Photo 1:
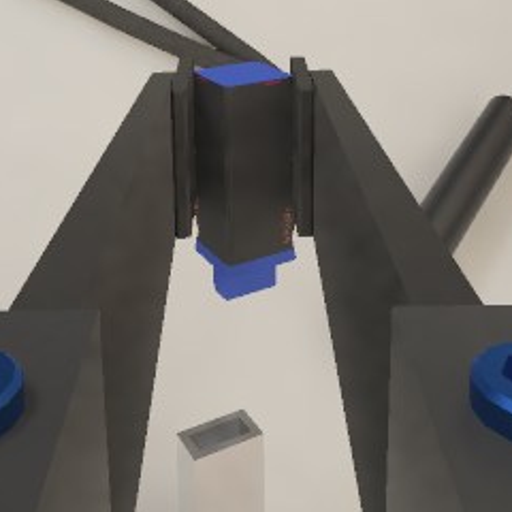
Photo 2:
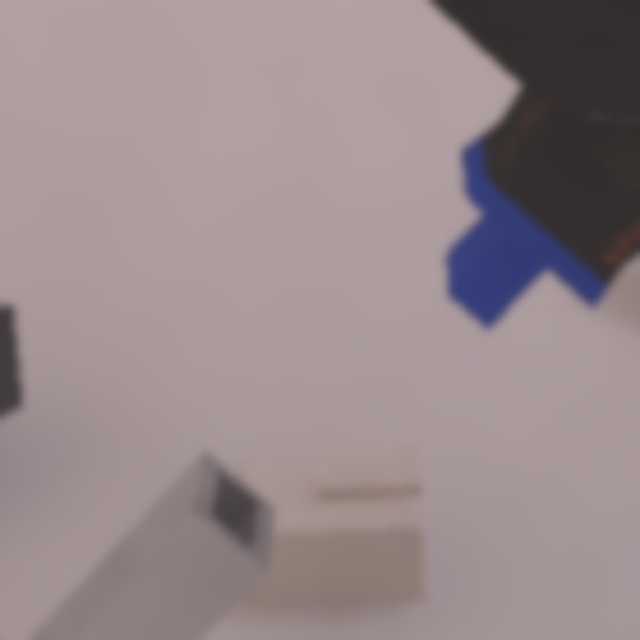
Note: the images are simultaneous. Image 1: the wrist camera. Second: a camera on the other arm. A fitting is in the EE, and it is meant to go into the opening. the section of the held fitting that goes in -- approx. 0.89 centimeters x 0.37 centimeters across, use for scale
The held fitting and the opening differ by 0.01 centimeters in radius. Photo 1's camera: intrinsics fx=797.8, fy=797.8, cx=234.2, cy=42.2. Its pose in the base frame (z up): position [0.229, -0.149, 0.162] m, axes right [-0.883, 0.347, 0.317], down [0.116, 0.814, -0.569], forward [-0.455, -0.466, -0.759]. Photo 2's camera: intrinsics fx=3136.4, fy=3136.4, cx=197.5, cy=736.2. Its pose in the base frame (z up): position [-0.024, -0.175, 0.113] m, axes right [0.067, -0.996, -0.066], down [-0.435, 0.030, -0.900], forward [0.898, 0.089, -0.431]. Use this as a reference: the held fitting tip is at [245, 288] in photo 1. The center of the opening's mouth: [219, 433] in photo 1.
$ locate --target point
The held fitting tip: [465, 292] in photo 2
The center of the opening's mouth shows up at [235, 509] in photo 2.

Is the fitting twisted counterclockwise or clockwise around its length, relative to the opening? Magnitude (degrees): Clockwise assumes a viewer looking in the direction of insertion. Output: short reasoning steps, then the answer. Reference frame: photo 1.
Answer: Across its leading end, its midline runs from [221, 295] to [268, 281]
Matched to the opening, that would run from [220, 295] to [269, 281]
So it's rolled about 1° counterclockwise
=> 1° counterclockwise
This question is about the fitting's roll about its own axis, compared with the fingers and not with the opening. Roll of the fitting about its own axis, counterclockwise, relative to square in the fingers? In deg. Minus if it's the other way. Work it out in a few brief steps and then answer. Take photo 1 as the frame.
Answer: Across its leading end, its midline runs from [221, 295] to [268, 281]
Square in the fingers, that would run from [217, 288] to [272, 288]
So it's rolled about 30° counterclockwise
=> 30
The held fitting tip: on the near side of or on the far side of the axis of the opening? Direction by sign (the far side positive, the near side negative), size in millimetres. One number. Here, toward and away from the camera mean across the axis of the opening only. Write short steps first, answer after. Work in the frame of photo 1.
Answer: Photo 1: leading end at [245, 288], opening at [219, 433]
Photo 2: leading end at [465, 292], opening at [235, 509]
Let g be the gap along the axis, d the offset away from photo 1's camera, and s the offset to the right in photo 1
s ≈ 4.3 mm
In photo 1 it looks 19.9 mm out along the axis: 0.78 g + 0.62 d - 0.01 s = 19.9
In photo 2 it looks 1.2 mm across the axis (right is positive): 0.97 d - 0.26 s = 1.2
Solving: g = 23.7 mm, d = 2.4 mm
=> 2.4
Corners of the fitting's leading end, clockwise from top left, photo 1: [215, 290], [262, 276], [274, 286], [226, 301]
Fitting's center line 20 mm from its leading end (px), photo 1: [243, 165]
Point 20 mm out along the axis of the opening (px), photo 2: [427, 306]
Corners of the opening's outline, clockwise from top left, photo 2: [218, 468], [259, 502], [253, 551], [210, 516]
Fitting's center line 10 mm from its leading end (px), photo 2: [569, 182]
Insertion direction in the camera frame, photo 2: [-0.65, 0.67, 0.37]
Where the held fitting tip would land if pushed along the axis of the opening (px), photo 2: [233, 537]
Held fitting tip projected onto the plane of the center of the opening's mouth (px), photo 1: [247, 422]
